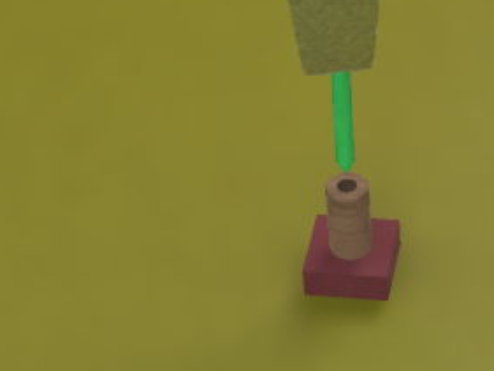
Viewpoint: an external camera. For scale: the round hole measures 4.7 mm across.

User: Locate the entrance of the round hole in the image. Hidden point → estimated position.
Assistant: [346, 185]
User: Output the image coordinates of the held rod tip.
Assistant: [345, 171]
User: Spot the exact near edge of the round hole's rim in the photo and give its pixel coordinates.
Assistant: [347, 192]
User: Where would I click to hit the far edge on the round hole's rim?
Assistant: [346, 179]
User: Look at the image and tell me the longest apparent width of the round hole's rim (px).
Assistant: 20
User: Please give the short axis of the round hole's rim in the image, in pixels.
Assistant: 13
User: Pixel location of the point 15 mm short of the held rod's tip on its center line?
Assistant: [342, 110]
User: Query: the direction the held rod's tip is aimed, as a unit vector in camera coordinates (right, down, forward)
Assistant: [0.02, 0.83, 0.56]
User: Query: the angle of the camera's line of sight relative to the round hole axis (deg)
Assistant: 49
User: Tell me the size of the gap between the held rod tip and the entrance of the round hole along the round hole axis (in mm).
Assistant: 4.2
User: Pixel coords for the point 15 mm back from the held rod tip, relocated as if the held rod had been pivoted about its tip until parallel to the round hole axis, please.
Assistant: [342, 119]
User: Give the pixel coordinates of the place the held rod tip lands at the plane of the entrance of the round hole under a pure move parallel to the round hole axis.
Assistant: [346, 185]
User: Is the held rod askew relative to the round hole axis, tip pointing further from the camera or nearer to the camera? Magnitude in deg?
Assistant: 14° nearer
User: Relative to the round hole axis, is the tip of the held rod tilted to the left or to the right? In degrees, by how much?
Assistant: 1° left
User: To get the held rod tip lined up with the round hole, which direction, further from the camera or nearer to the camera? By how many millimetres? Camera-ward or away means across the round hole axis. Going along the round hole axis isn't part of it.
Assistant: 0.1 mm nearer
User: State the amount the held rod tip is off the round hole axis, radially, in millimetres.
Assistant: 0.1
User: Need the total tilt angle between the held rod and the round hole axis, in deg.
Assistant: 14
